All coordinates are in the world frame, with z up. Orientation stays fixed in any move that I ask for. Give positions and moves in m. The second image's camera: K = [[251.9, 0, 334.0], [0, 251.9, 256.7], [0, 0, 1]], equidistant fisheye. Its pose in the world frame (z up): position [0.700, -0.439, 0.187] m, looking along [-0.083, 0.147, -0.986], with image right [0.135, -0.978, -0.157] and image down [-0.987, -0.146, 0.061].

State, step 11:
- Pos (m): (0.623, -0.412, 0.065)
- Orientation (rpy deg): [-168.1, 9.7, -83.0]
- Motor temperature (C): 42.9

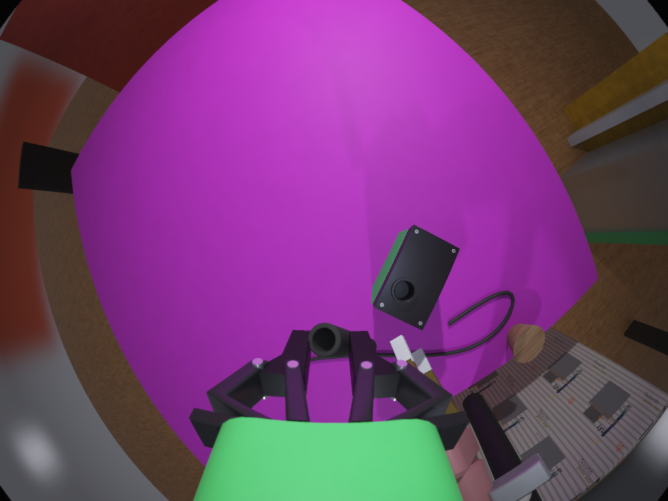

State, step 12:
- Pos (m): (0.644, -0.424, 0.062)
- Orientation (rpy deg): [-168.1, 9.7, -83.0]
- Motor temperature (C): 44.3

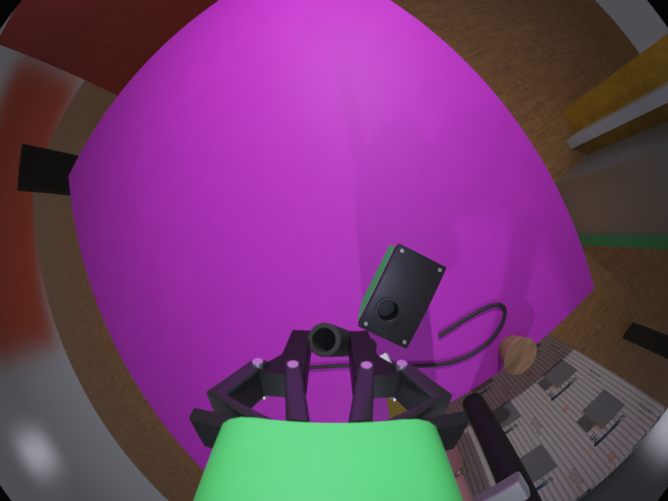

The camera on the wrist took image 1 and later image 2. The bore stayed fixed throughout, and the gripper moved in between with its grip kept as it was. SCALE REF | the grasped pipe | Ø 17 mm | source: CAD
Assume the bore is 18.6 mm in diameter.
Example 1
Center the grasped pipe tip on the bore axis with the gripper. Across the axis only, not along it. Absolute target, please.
(0.679, -0.438, 0.056)
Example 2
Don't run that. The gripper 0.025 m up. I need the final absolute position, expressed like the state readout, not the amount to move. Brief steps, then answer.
Now at (0.644, -0.424, 0.062)
Move by (0.000, 0.000, 0.025)
x: 0.644 + 0.000 = 0.644
y: -0.424 + 0.000 = -0.424
z: 0.062 + 0.025 = 0.087
So: (0.644, -0.424, 0.087)
